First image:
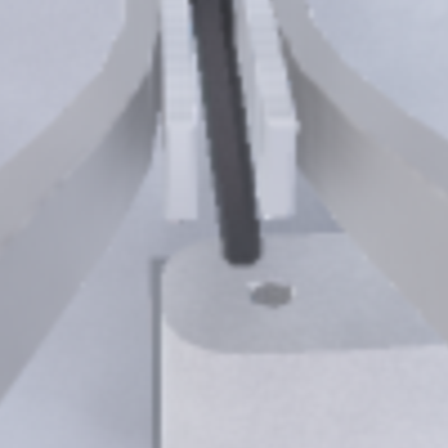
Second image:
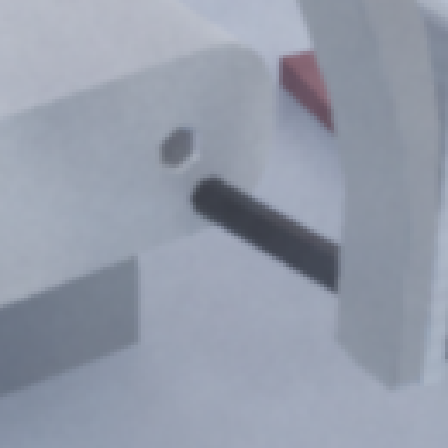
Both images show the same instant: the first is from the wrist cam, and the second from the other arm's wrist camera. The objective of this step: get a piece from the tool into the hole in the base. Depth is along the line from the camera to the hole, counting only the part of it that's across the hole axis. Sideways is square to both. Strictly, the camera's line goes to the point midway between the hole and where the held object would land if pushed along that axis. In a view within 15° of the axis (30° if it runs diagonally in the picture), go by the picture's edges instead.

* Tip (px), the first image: (243, 258)
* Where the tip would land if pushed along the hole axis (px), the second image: (201, 191)
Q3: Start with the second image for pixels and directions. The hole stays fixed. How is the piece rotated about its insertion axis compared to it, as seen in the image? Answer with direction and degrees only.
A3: counterclockwise 22 degrees
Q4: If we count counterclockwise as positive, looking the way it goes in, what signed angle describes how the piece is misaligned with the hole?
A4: 22°
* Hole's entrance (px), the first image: (272, 291)
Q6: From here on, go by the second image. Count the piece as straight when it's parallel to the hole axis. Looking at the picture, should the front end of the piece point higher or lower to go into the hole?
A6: higher
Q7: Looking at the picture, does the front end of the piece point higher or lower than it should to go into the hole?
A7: lower
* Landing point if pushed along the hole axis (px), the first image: (243, 261)
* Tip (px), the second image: (203, 193)
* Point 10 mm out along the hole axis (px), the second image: (239, 193)
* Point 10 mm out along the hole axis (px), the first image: (275, 212)
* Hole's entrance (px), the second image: (180, 150)
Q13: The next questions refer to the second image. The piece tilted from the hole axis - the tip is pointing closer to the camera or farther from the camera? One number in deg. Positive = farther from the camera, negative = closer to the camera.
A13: -5
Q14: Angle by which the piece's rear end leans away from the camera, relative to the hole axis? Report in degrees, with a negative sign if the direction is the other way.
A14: 5
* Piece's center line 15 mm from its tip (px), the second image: (307, 252)
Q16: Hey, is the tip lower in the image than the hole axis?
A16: Yes
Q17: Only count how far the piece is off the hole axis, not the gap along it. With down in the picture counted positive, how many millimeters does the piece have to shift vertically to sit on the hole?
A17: -2.1 mm
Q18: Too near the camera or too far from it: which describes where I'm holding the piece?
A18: Too far from it.
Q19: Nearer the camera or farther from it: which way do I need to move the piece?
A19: Nearer the camera.
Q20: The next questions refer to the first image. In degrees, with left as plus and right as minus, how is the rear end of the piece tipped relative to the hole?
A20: +7°
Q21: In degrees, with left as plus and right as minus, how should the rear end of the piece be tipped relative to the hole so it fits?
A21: -7°
